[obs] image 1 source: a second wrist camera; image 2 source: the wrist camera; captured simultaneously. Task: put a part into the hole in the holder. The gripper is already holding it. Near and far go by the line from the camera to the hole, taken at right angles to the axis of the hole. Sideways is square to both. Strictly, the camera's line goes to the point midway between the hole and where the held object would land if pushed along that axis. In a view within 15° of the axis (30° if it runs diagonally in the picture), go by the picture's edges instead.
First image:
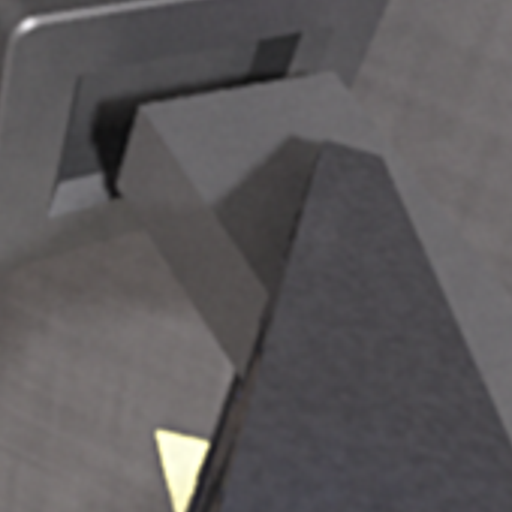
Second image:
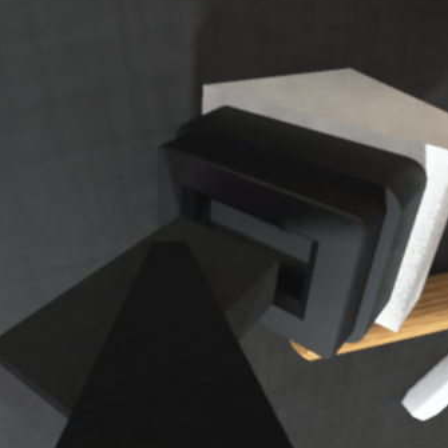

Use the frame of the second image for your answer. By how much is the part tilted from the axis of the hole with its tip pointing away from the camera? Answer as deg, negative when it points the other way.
3
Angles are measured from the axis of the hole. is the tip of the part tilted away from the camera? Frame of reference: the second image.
yes
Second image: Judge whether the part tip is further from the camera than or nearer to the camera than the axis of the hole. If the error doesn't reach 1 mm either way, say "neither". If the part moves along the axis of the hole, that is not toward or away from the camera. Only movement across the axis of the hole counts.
Further
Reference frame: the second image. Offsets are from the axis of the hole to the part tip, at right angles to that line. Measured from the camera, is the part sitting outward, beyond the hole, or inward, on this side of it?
Outward
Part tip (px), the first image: (224, 122)
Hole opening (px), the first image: (195, 118)
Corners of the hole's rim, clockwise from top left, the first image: (94, 88), (315, 43), (276, 142), (69, 198)
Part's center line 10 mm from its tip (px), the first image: (278, 197)
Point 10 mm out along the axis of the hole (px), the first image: (253, 189)
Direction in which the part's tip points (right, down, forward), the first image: [-0.55, -0.74, 0.39]
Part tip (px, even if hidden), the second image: (225, 256)
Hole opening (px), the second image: (240, 250)
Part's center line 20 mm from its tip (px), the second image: (157, 315)
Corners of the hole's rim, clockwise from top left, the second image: (189, 196), (306, 246), (295, 307), (187, 252)
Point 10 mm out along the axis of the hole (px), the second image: (207, 276)
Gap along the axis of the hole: 2.3 mm
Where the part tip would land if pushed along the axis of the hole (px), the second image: (232, 251)
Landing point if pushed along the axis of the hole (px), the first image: (211, 107)
